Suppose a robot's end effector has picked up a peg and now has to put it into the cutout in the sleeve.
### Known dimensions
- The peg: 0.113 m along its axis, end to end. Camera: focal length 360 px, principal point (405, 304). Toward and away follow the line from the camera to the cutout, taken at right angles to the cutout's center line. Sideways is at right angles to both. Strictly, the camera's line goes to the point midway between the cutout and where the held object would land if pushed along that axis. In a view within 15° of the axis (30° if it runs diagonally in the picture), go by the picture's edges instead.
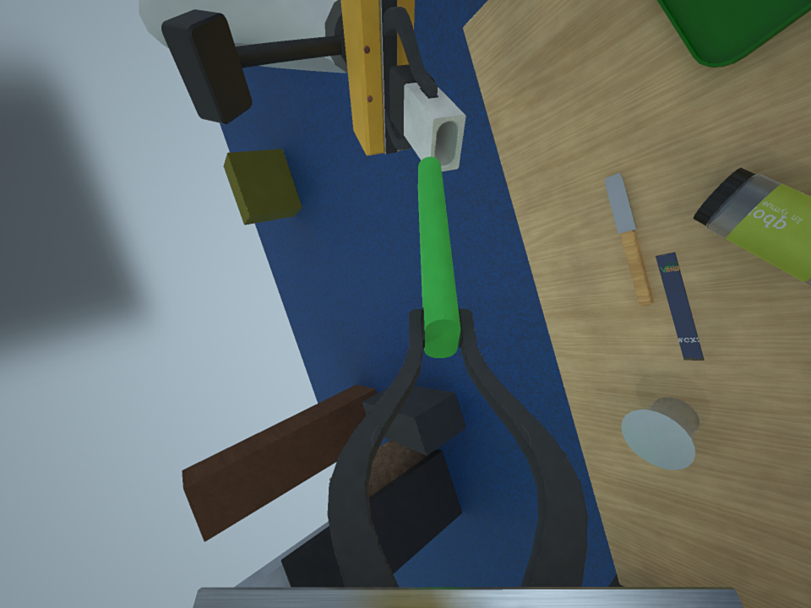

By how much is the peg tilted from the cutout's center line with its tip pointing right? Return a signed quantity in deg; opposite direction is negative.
15
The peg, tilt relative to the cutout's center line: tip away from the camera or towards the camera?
away
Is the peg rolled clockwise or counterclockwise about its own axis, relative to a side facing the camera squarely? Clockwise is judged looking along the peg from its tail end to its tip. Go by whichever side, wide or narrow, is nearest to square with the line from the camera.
clockwise
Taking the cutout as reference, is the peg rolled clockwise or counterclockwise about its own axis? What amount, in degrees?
2° counterclockwise
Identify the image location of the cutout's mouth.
(446, 145)
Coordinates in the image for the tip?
(429, 178)
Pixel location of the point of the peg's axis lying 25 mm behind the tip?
(431, 203)
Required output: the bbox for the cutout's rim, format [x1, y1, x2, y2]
[435, 122, 458, 166]
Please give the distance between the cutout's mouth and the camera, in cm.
23.4 cm
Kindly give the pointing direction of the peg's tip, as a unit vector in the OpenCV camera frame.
[0.00, -0.77, 0.64]
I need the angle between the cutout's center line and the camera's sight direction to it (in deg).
37
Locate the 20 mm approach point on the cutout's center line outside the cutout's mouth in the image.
(460, 162)
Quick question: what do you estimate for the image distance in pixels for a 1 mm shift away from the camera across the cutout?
1.4
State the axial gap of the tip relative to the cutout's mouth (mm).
13.6
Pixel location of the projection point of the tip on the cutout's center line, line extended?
(456, 157)
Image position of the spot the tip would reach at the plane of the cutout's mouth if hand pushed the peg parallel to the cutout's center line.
(421, 166)
